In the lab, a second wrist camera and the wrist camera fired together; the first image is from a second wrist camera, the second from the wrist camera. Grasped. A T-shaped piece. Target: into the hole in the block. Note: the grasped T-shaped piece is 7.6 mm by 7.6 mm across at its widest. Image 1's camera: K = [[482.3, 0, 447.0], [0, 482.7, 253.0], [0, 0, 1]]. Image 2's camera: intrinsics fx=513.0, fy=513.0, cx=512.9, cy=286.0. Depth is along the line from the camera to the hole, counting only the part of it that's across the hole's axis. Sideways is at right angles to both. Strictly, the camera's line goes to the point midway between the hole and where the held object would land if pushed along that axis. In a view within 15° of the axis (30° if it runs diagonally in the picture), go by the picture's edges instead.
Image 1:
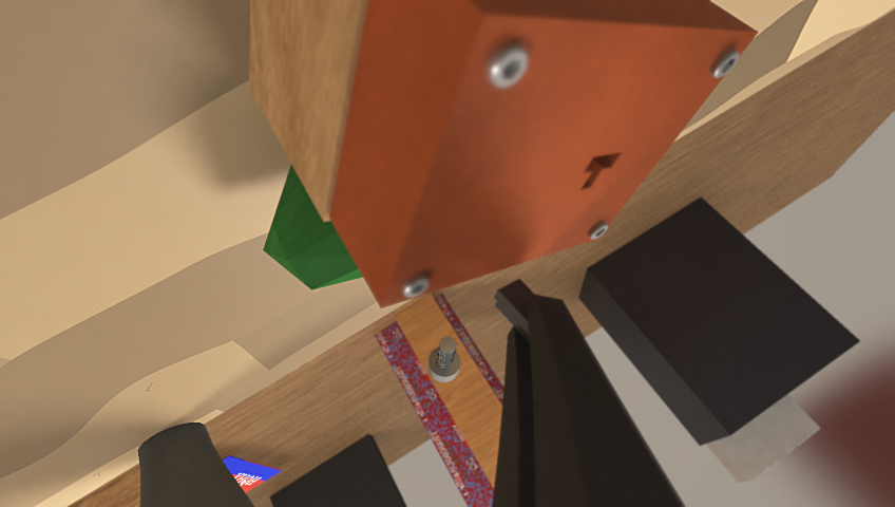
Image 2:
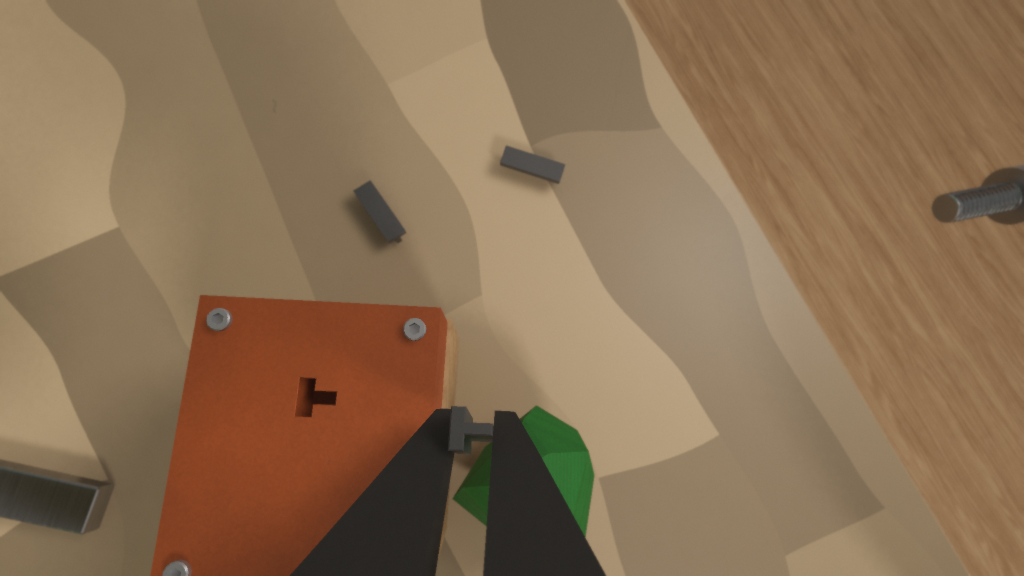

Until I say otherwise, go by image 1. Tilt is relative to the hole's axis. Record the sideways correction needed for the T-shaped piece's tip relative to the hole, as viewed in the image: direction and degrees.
Right, 6°

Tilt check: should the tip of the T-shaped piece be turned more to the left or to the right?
right

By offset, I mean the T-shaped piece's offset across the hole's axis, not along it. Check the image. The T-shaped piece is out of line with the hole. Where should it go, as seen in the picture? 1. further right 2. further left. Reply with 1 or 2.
1

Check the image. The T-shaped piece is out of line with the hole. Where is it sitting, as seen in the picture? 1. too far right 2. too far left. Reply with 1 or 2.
2

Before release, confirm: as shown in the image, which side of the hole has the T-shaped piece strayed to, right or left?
Left

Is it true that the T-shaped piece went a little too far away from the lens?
Yes

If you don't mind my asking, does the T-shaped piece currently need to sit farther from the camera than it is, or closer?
closer

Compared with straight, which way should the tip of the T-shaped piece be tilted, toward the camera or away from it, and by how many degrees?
Away from the camera, 4°
